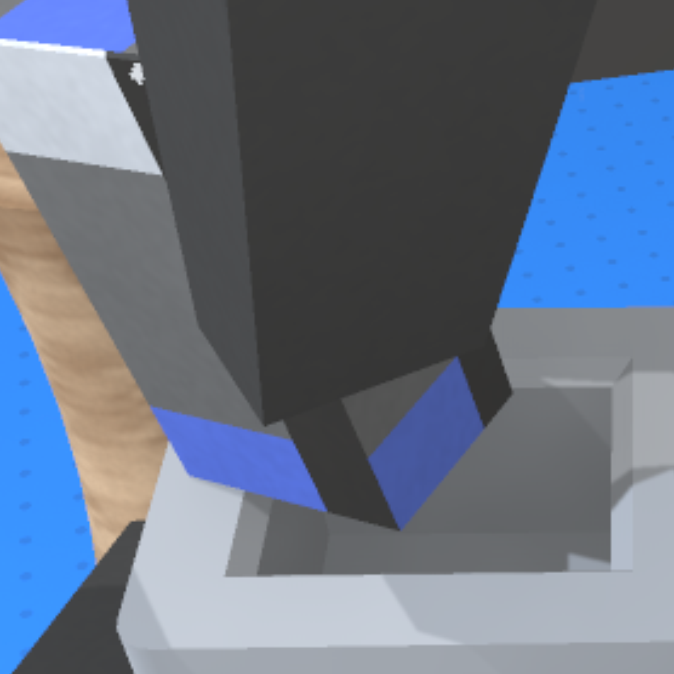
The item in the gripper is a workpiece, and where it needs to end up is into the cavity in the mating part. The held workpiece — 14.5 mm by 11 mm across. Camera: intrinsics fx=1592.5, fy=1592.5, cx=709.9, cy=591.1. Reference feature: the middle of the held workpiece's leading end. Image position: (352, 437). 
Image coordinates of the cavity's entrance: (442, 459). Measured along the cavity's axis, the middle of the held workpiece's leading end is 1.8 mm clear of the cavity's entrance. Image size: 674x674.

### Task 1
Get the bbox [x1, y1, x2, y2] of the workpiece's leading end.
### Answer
[190, 353, 514, 534]
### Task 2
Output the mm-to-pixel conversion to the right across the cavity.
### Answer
18.3
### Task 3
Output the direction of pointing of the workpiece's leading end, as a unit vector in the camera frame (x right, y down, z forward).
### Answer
[0.18, 0.68, 0.72]
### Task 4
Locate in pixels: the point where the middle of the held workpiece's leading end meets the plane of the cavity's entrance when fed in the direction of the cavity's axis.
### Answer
(356, 461)
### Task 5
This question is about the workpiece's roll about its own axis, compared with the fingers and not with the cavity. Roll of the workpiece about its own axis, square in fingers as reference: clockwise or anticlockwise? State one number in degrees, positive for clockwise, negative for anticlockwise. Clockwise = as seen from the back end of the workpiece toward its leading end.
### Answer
-30
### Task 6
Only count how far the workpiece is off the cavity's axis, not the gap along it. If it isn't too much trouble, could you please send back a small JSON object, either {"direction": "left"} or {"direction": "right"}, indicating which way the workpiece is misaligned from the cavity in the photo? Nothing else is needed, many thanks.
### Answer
{"direction": "left"}
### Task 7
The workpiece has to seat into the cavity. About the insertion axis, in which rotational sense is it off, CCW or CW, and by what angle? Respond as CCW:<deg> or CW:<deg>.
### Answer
CW:29
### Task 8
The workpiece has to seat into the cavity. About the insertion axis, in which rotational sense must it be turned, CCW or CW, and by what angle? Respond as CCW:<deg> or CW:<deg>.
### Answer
CCW:29
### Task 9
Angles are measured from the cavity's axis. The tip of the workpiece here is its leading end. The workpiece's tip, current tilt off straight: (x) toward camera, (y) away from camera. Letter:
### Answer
x
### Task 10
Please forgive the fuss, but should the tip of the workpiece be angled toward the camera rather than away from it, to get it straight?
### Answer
No
